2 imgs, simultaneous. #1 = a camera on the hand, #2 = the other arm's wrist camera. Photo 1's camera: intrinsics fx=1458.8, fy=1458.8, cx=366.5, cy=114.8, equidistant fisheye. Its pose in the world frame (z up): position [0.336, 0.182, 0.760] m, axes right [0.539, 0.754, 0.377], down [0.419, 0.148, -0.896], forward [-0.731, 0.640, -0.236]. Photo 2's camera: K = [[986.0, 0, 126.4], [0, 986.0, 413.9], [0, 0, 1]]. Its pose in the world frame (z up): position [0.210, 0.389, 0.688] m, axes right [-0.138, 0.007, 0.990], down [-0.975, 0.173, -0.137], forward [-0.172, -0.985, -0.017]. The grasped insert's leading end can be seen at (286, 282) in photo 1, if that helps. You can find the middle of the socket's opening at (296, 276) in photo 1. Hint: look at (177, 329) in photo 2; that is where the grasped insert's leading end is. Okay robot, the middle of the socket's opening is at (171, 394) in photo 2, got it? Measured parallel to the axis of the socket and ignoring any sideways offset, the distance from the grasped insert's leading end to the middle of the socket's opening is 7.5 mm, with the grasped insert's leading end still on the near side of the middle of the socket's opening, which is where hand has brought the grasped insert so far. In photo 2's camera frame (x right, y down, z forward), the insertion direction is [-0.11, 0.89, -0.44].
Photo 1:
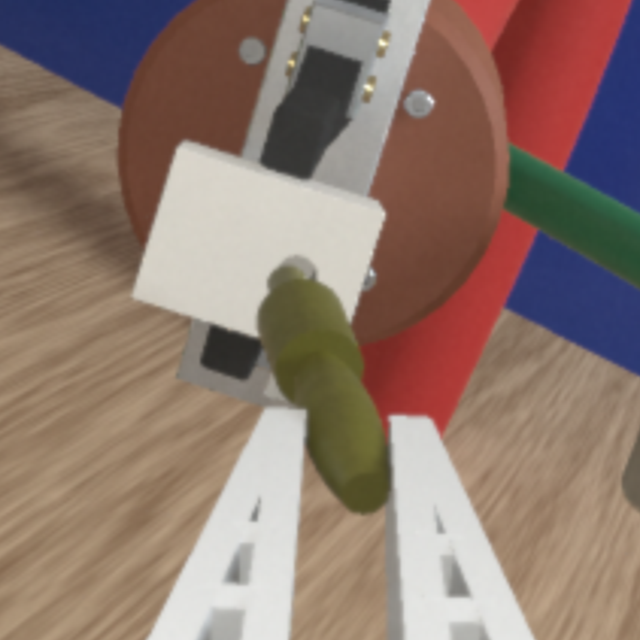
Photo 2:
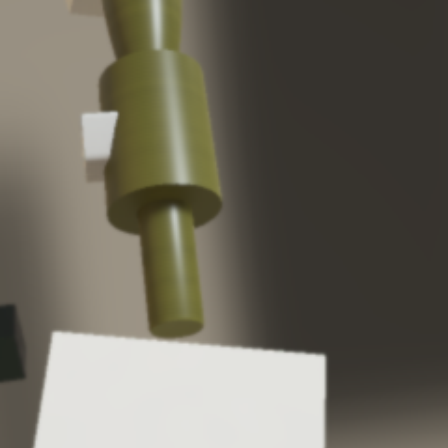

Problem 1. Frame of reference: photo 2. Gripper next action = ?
Tilt the grasped insert's back end 11.0 deg to the right and 12.2 deg away from the viewer, pivoting on its tip. Shift the grasped insert 1.4 mm toward the viewer. Then push it straight in.
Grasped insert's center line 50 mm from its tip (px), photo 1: (359, 476)
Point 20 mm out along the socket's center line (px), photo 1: (297, 301)
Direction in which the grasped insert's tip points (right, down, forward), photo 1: [-0.19, -0.28, 0.94]
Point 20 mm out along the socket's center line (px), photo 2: (188, 211)
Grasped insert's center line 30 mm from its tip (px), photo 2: (146, 44)
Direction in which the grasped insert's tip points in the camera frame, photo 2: [0.09, 0.96, -0.25]
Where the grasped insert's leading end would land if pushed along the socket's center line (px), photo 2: (169, 401)
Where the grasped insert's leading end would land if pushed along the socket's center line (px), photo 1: (286, 273)
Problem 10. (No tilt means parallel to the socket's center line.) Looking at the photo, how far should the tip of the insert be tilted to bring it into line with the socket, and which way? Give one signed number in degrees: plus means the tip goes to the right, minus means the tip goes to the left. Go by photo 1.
8.1°
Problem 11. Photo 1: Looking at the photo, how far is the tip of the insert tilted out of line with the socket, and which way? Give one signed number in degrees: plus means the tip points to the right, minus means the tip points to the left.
-8.1°
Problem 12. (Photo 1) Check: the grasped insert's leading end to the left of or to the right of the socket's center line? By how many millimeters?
Left, 1.4 mm
